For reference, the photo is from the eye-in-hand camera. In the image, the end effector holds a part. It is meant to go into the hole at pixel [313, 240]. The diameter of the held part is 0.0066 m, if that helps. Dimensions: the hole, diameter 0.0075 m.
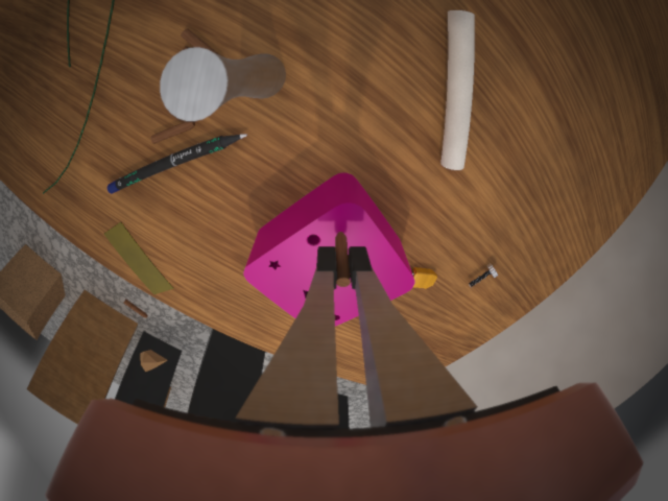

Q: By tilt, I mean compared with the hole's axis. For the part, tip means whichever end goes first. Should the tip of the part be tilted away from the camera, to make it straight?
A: Yes
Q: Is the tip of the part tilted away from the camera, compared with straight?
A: No
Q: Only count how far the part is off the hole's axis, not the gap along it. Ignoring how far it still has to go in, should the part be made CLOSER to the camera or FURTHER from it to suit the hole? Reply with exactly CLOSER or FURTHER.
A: FURTHER
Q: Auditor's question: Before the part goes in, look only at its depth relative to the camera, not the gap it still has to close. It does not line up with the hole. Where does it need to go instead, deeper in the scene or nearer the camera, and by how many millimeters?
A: Deeper in the scene, 4.4 mm
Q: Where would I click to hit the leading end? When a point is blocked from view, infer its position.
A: [340, 234]
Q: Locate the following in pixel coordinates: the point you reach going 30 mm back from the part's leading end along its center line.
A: [342, 273]
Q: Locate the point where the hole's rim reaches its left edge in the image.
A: [307, 240]
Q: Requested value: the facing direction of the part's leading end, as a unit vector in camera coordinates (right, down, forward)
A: [0.00, -0.66, 0.75]
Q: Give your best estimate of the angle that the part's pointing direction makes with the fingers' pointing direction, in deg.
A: 15 degrees
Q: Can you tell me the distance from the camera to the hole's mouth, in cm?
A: 15.2 cm
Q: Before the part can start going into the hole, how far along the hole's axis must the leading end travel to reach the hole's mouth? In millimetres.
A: 0.3 mm
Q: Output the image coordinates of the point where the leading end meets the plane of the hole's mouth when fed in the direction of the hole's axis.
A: [340, 233]
